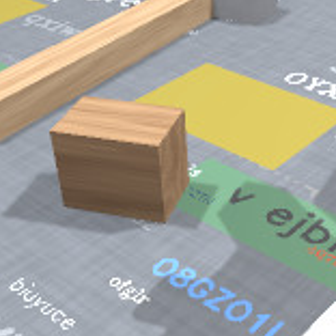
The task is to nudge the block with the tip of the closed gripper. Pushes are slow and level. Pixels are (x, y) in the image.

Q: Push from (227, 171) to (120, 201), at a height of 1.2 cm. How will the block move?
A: It slides, and turns clockwise by about 35° (seen from above).
